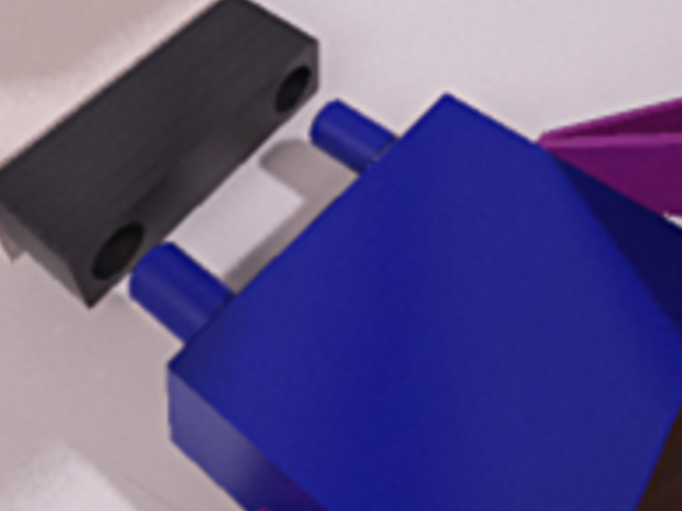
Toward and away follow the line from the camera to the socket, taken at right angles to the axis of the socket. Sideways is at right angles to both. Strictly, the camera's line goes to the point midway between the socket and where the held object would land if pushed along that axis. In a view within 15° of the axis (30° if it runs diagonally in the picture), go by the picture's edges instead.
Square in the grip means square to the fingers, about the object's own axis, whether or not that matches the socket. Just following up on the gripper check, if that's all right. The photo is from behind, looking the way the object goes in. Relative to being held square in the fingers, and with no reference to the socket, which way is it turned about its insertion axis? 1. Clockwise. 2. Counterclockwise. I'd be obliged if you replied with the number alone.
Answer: 1
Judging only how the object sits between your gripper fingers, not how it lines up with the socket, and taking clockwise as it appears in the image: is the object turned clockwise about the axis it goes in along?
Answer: Yes
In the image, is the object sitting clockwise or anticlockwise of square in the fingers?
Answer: clockwise
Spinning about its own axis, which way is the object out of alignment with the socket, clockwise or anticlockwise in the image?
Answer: It's out clockwise.
